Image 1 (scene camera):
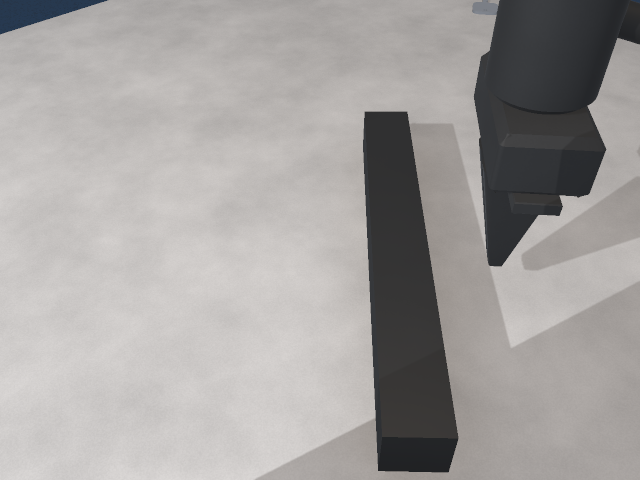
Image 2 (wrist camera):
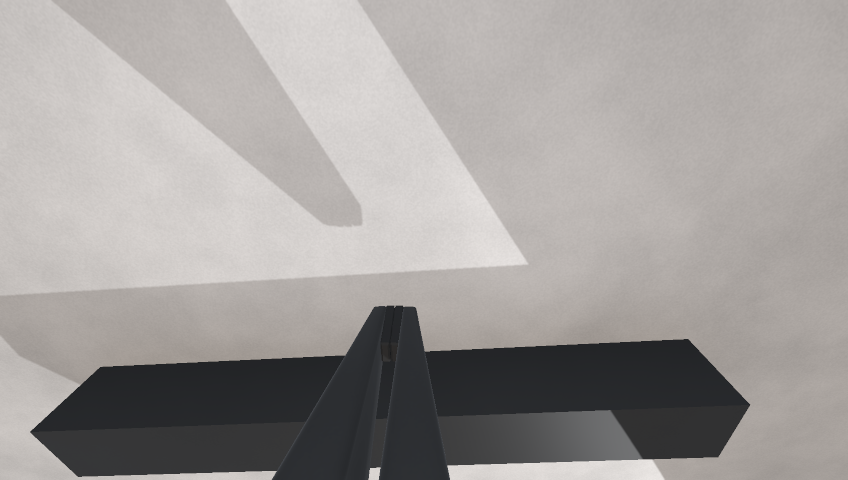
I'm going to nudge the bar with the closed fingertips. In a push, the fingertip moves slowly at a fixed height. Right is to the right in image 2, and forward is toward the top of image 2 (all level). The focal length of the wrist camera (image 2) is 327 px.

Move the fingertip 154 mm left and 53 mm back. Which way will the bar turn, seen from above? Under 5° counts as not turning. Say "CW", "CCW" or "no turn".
no turn
